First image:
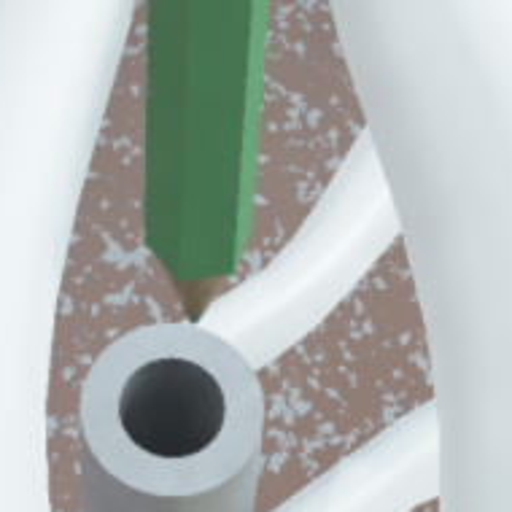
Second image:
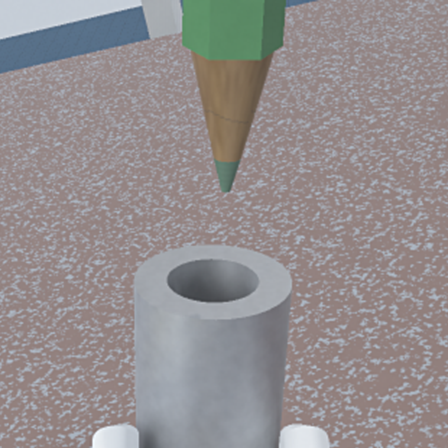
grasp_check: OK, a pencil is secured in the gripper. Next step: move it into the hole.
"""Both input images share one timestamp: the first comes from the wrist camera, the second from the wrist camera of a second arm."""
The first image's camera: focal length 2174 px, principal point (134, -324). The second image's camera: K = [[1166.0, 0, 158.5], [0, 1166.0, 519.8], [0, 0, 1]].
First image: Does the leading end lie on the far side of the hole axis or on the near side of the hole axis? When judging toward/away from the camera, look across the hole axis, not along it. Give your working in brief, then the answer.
The first image: leading end at (193, 320), hole at (172, 407)
The second image: leading end at (225, 190), hole at (212, 280)
Let g be the gap along the axis, d the offset away from the first image's camera, and s the offset to the right in the first image
s ≈ 1.4 mm
In the first image it looks 6.5 mm out along the axis: 0.45 g + 0.89 d - 0.01 s = 6.5
In the second image it looks 7.5 mm out along the axis: 0.89 g - 0.3 d - 0.36 s = 7.5
Solving: g = 9.8 mm, d = 2.4 mm
Final answer: far side
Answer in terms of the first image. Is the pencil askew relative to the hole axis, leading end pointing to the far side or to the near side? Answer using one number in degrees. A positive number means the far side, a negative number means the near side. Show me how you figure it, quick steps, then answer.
Leading end at (193, 320)
30 mm back along its center line: (204, 93)
If it were straight, that would be at (206, 95)
The difference has a component of 1.7 px to the far side
At about 12.35 px/mm, that's 1.7 / 12.35 = 0.1 mm
Its tail end leans asin(0.1 / 30) = 0° that way
Final answer: 0
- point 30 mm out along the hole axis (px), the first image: (181, 202)
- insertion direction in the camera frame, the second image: [0.00, 0.77, 0.63]
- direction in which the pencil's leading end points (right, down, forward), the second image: [-0.01, 0.78, 0.63]
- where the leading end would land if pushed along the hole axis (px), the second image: (222, 293)
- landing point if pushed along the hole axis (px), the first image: (190, 381)
